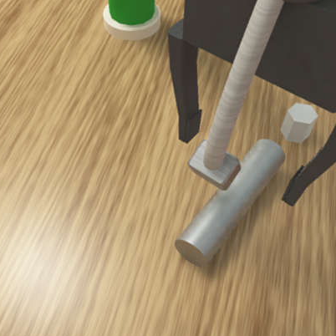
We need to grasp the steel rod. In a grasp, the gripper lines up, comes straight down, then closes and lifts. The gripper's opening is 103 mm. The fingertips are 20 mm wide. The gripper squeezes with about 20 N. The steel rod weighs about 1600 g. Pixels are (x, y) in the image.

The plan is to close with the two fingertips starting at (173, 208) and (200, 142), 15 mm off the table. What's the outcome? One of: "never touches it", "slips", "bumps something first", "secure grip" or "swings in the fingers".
never touches it
